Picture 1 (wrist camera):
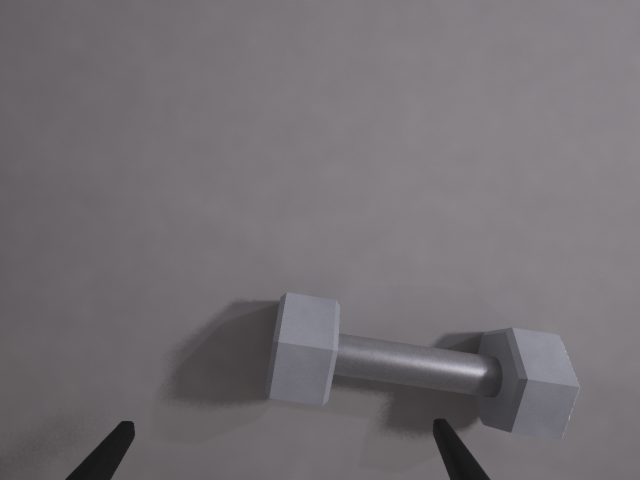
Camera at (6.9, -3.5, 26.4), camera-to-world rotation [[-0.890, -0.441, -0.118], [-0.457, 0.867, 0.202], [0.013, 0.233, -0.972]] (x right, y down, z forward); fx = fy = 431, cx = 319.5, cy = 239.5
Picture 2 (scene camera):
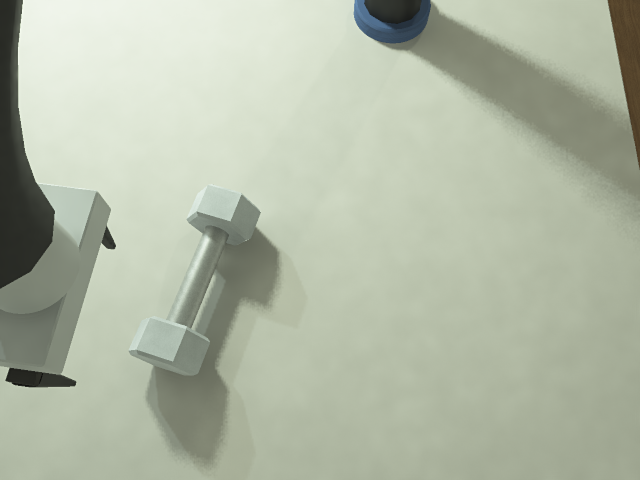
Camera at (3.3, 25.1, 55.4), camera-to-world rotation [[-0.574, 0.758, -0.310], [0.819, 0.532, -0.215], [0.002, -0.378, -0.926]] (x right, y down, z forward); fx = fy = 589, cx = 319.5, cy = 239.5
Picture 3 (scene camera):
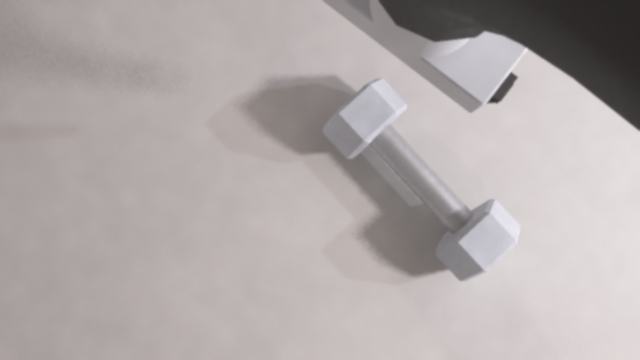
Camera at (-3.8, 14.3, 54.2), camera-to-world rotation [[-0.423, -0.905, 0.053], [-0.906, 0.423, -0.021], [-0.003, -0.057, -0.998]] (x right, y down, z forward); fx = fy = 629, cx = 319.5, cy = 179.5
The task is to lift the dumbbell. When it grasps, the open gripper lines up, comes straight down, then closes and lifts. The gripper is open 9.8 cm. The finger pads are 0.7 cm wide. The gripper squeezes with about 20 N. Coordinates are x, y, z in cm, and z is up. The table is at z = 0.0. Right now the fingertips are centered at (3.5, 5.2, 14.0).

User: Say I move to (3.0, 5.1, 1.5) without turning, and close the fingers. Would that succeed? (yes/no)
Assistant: no

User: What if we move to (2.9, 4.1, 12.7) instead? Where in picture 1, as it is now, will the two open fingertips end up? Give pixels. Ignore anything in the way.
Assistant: (178, 386) and (454, 384)

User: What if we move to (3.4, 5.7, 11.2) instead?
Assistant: (162, 391) and (411, 389)

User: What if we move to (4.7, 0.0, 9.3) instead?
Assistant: (203, 239) and (443, 239)
